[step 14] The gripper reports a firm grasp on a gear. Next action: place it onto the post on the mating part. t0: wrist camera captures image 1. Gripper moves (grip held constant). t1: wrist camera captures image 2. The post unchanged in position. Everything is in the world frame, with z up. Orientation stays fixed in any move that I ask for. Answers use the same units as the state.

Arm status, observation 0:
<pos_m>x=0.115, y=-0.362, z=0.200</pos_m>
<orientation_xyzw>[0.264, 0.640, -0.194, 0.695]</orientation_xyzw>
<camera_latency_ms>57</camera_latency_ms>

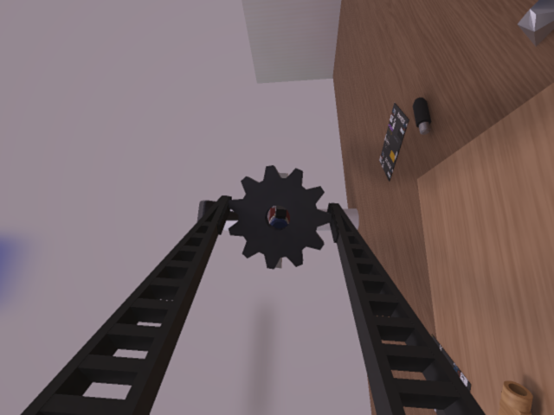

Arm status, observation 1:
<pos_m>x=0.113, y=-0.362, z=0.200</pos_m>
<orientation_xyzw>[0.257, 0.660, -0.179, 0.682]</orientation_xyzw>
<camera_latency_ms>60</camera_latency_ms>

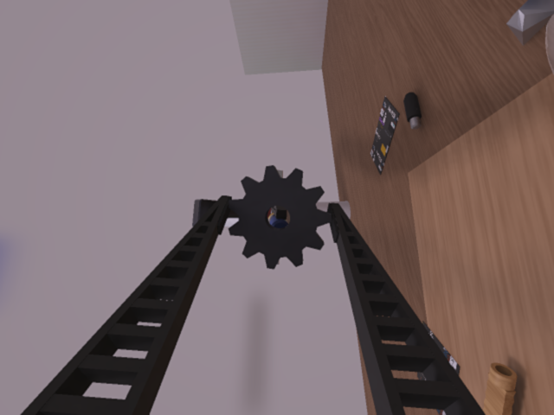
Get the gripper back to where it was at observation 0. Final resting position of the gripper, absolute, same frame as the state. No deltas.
x=0.115, y=-0.362, z=0.200
